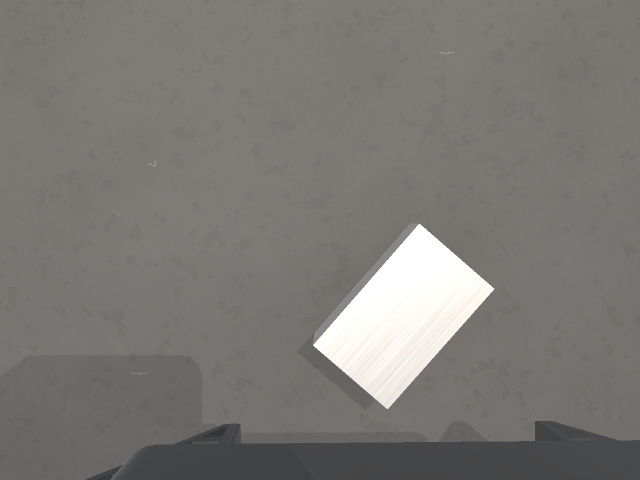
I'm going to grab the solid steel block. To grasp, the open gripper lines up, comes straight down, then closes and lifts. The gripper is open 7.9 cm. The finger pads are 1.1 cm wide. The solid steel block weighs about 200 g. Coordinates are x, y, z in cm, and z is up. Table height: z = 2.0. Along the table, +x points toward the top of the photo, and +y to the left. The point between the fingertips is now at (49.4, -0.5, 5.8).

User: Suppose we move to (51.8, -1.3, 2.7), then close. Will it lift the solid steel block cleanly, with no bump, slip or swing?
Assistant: Yes

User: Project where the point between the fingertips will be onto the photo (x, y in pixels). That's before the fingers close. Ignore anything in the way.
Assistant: (396, 325)

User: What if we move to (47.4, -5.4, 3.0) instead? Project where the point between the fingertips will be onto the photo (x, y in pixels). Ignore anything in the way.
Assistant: (519, 457)

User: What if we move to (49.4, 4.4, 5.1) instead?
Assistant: (212, 428)

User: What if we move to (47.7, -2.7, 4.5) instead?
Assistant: (454, 476)

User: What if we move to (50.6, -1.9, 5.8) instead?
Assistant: (439, 395)

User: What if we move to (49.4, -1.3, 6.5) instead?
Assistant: (419, 455)

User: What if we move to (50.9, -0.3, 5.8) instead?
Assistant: (377, 383)
